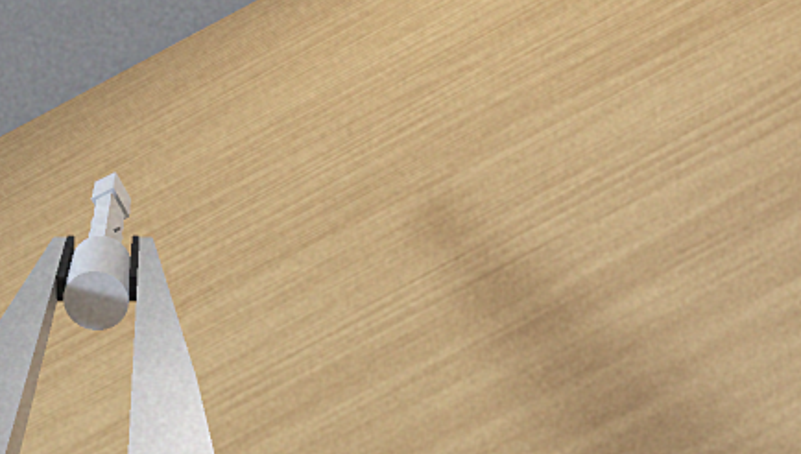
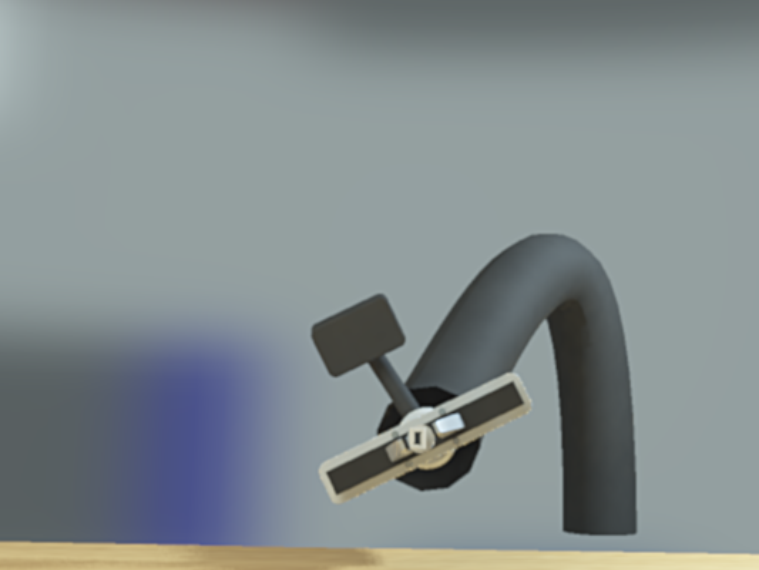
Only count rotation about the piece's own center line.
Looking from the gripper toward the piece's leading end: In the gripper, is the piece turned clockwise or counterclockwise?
Counterclockwise
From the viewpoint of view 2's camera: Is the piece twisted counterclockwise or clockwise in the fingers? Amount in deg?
Clockwise, 27°
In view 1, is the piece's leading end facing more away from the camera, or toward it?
Away
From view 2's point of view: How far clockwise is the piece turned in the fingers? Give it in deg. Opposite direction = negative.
27
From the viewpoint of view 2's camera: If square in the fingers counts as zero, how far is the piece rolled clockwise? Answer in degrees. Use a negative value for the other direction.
27
